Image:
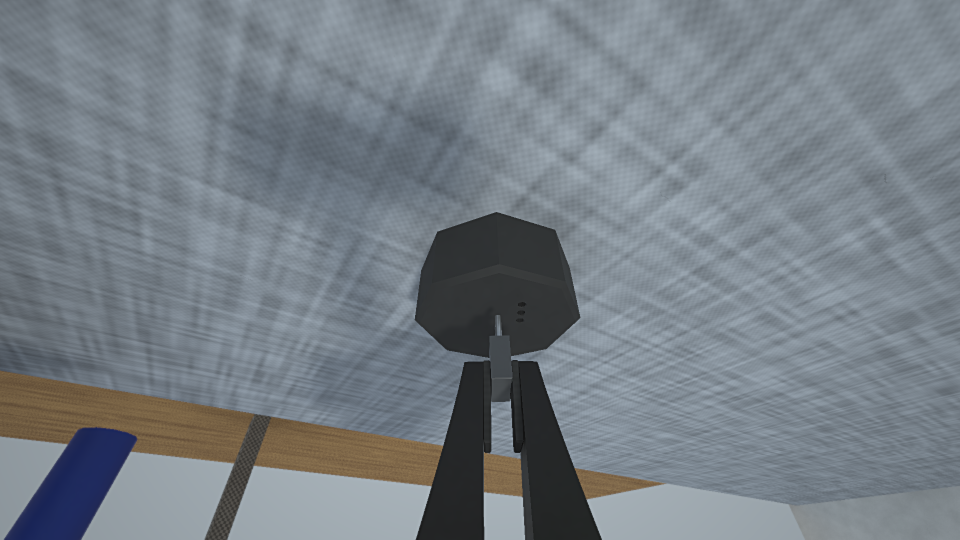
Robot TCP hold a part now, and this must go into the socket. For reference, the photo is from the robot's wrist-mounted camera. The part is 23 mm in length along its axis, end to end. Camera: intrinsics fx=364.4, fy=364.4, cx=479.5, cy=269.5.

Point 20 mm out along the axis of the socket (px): x=525, y=365

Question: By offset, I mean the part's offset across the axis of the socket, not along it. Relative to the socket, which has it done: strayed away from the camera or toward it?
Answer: toward

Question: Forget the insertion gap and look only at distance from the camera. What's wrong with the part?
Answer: Too close to the camera.
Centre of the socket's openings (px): x=521, y=313
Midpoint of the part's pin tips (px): x=497, y=325
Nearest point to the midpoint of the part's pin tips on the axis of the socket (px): x=522, y=329

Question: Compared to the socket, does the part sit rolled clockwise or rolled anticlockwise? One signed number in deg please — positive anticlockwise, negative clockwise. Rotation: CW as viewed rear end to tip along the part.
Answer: 0

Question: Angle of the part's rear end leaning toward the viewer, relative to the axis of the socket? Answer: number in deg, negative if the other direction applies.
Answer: +2

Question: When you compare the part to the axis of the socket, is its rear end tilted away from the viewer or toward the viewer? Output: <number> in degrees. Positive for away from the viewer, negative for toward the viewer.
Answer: -2

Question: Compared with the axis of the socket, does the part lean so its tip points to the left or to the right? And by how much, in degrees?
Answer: 1 deg left
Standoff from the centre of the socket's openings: 0.0067 m
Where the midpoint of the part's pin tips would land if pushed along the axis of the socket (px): x=496, y=308
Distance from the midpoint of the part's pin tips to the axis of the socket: 0.0092 m
